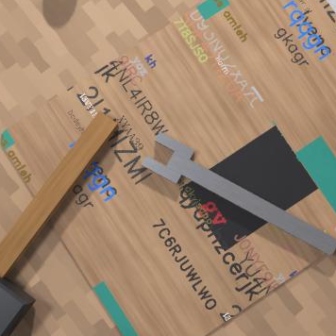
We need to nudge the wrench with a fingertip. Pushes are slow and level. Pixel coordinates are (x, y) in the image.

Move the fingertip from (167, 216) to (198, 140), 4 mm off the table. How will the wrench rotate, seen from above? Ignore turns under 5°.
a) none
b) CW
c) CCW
b

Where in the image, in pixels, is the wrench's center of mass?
(233, 193)
